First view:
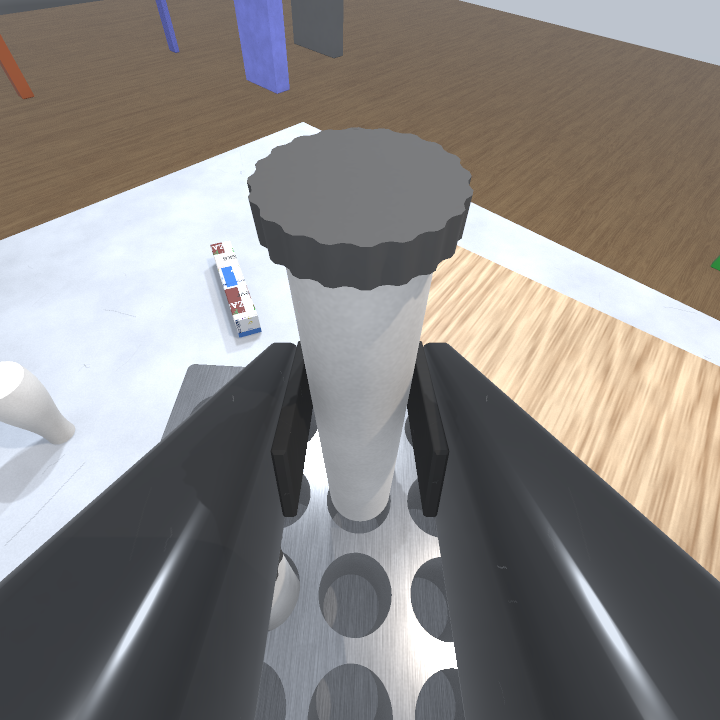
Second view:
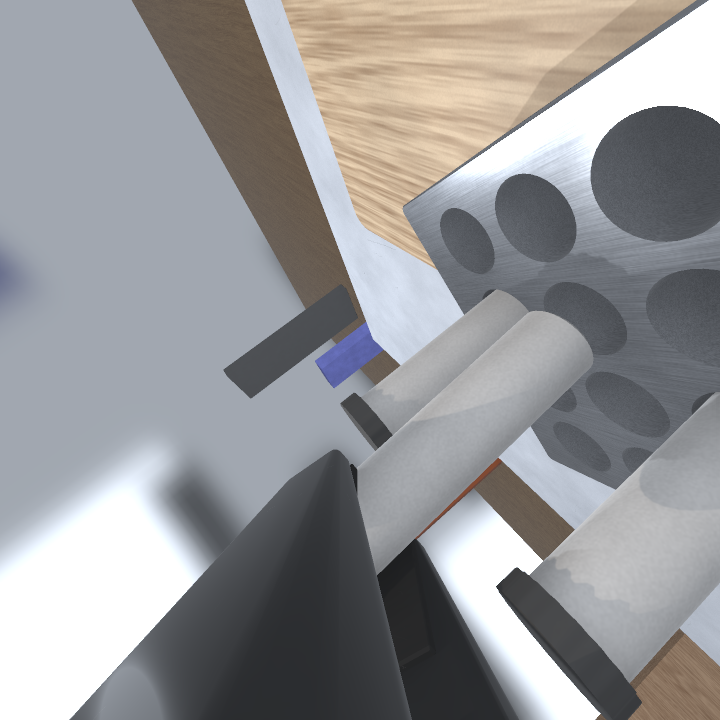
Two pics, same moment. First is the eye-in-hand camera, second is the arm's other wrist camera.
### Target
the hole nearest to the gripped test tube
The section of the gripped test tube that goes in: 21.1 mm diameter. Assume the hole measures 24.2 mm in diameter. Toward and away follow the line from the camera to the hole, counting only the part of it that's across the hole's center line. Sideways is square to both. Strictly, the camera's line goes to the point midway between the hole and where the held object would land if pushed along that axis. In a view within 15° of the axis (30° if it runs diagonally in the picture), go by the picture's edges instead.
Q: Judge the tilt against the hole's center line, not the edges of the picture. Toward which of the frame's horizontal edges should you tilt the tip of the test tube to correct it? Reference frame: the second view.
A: Toward the bottom edge
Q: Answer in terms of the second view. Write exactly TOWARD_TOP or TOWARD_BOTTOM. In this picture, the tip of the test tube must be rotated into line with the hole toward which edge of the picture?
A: TOWARD_BOTTOM
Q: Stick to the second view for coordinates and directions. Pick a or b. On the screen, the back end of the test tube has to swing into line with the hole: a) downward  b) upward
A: b
